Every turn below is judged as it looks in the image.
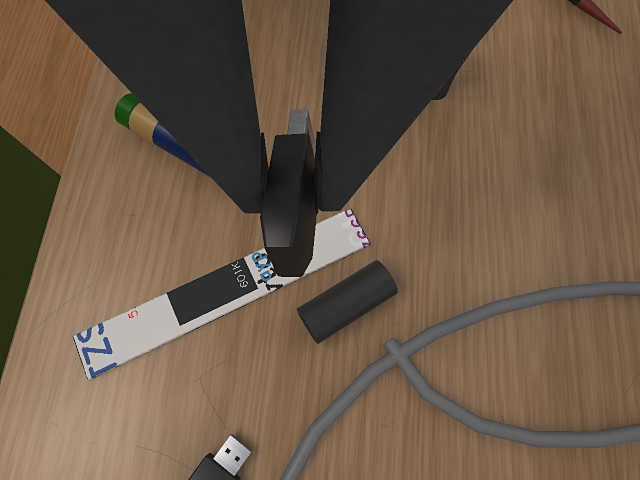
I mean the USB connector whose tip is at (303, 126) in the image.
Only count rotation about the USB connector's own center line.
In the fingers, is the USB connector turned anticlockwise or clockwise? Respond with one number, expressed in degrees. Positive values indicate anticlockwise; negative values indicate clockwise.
10
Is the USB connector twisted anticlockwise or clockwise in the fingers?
Anticlockwise
